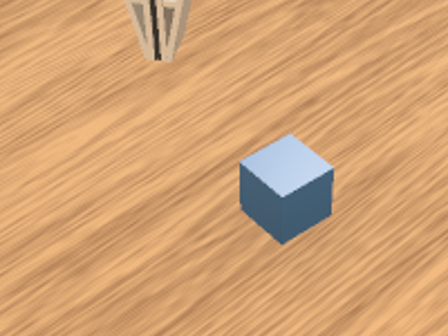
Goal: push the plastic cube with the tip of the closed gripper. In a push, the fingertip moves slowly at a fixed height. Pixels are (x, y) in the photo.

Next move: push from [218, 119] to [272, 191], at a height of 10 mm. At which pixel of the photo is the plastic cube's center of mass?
[286, 188]

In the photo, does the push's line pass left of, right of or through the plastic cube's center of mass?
Left of it

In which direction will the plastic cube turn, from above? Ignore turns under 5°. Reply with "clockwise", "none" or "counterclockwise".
counterclockwise
